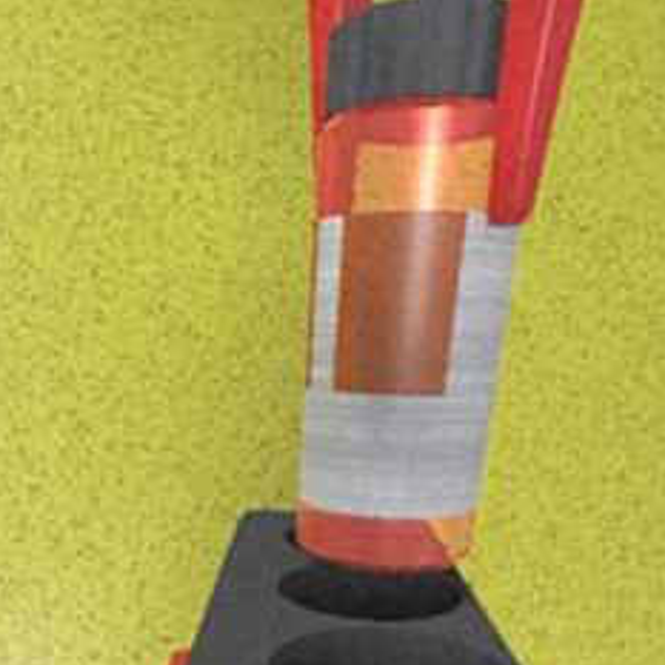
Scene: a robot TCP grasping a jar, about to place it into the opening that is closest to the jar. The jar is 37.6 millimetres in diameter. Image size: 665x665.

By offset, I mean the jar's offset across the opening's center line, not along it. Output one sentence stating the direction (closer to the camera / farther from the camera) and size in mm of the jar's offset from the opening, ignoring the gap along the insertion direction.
The jar is 13 mm farther from the camera.
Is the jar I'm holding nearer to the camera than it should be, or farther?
It's farther than it should be.
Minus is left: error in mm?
2 mm
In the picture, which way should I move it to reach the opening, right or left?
left
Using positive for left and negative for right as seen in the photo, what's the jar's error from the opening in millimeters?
-2 mm
